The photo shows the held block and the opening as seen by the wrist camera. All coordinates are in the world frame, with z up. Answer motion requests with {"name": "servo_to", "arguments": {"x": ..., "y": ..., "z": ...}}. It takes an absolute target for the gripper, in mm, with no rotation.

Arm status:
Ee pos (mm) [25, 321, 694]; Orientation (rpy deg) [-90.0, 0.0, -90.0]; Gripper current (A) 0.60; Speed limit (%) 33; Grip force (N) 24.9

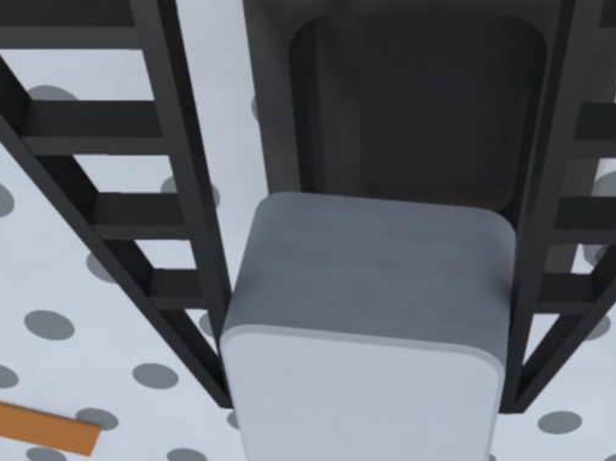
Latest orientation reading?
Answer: [-90.0, 0.0, -90.0]
